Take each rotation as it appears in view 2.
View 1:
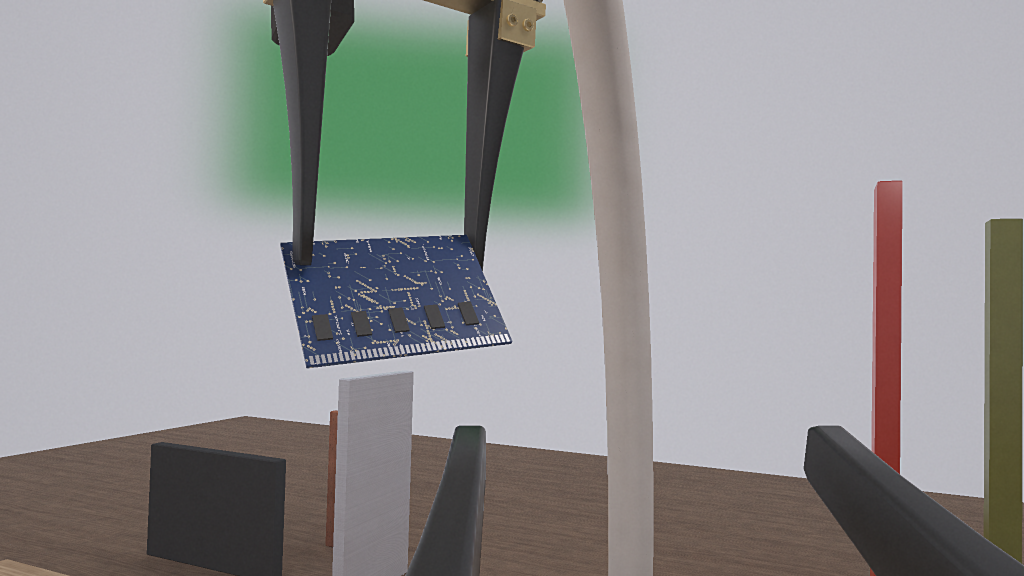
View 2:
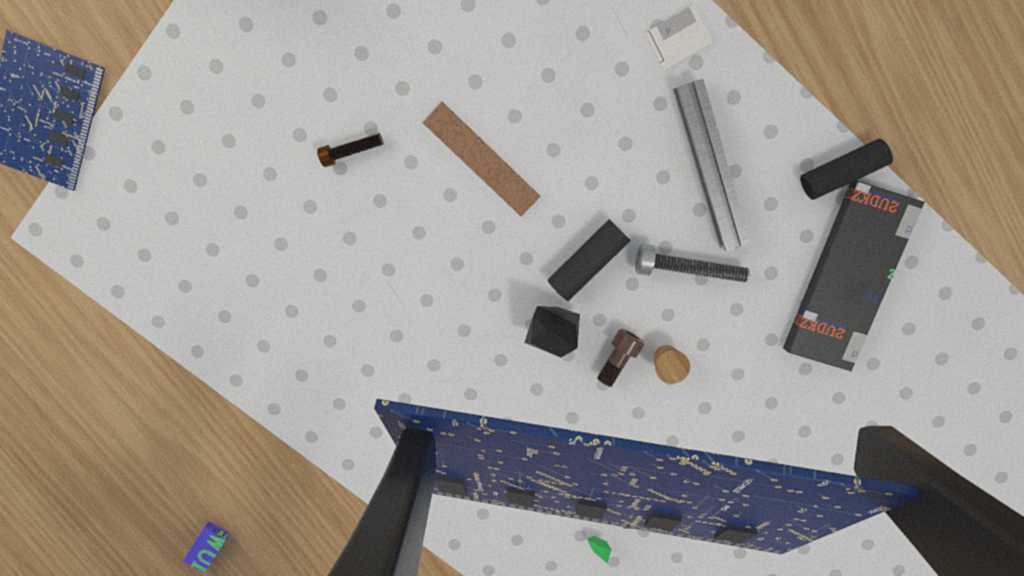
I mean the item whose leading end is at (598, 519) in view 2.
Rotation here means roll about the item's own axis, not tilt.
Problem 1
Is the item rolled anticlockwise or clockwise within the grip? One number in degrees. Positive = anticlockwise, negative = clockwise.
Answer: -10
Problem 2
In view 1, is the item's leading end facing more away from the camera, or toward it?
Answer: toward
